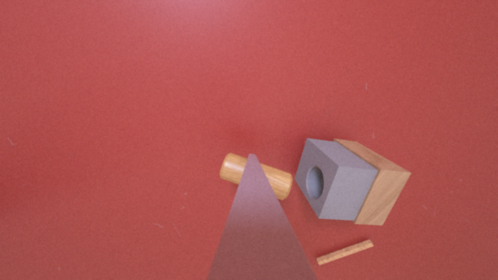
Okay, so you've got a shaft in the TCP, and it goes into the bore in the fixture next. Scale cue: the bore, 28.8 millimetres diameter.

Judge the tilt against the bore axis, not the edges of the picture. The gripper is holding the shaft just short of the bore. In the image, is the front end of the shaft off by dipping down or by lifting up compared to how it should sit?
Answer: down
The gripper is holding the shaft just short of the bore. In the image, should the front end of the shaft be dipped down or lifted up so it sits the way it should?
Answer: up
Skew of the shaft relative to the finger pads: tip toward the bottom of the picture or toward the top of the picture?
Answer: Down
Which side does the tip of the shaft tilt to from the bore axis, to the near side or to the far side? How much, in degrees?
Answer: Near side, 9 degrees
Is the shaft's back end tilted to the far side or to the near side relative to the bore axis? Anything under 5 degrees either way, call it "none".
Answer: Far side
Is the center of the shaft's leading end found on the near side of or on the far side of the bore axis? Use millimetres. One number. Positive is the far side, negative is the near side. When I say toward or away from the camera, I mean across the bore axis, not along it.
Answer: -9.6
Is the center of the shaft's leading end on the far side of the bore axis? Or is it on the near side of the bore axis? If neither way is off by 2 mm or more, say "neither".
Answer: Near side
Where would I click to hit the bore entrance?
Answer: (314, 182)
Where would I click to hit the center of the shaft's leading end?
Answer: (288, 187)
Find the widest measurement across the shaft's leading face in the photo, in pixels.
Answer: 23 px
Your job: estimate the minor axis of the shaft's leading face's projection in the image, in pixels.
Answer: 5 px
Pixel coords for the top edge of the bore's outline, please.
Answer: (314, 166)
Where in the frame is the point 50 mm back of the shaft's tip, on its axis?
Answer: (232, 167)
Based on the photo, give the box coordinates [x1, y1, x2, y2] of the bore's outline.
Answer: [306, 166, 323, 198]
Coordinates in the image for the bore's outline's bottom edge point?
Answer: (314, 198)
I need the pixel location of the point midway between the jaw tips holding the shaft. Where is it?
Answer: (249, 170)
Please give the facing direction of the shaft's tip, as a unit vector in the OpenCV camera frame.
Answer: [0.95, 0.32, -0.05]
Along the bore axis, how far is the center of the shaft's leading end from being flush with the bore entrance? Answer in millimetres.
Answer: 29.3 mm
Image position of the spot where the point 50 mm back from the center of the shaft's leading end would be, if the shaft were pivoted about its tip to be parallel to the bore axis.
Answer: (229, 182)
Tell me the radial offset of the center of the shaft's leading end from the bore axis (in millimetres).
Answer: 11.5 mm
